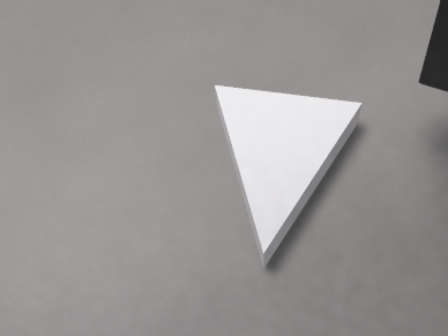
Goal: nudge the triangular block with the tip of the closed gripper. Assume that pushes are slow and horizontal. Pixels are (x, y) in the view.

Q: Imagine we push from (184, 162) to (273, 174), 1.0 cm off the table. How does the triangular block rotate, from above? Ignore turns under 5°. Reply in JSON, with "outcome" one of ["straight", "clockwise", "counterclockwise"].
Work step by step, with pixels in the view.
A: In the view, it goes mostly right.
The center of mass is at (280, 153).
The push's line passes below the center of mass.
Pushing right, below the center of mass, turns it counterclockwise.
Answer: {"outcome": "counterclockwise"}
